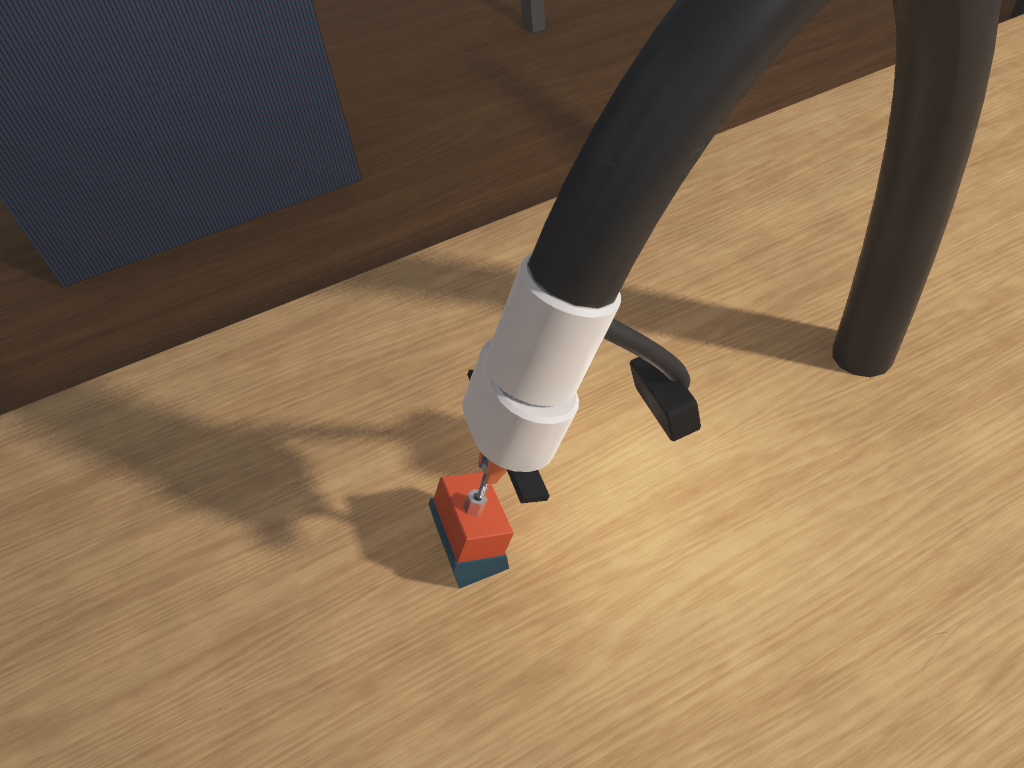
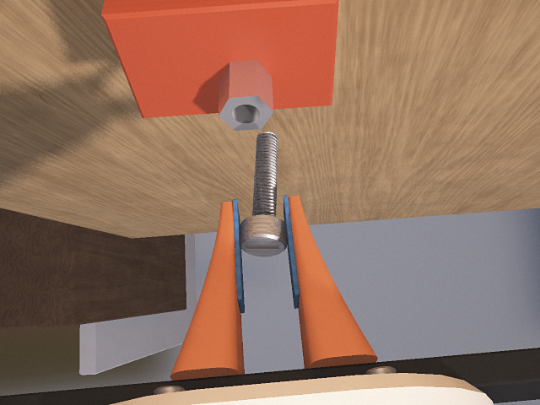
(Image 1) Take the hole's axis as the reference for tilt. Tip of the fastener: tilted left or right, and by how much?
Right by 3°
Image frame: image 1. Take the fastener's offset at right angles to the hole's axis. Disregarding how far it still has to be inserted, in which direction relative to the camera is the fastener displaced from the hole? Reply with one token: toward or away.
toward
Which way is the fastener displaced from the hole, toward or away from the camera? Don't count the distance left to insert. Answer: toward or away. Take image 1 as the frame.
toward
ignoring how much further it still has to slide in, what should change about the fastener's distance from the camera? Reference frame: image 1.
make it farther
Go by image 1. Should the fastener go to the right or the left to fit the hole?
It should go to the left.
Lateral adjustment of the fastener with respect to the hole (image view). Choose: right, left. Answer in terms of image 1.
Left
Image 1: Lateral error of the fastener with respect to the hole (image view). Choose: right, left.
Right
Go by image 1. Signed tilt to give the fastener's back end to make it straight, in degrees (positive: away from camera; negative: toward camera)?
-3°
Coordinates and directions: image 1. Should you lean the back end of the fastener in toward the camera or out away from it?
toward
